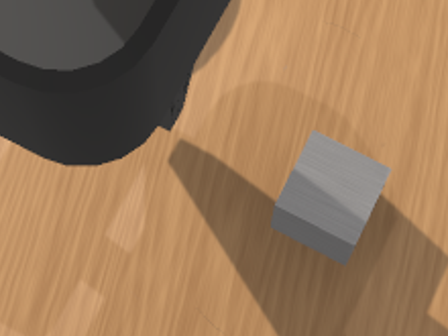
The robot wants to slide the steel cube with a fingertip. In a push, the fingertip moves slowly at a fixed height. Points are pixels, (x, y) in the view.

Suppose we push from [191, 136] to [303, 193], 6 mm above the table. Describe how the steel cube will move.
It slides along with almost no turn.
